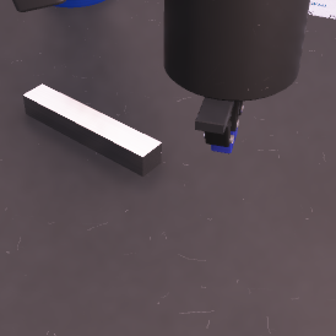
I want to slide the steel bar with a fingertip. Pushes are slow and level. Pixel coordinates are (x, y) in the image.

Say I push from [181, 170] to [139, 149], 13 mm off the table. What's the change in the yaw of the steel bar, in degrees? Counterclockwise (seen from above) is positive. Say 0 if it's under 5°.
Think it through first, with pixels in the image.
In the image, it goes mostly left.
The center of mass is at [89, 127].
The push's line passes through the center of mass.
Pushing left, through the center of mass, slides it with almost no turn.
Answer: 0
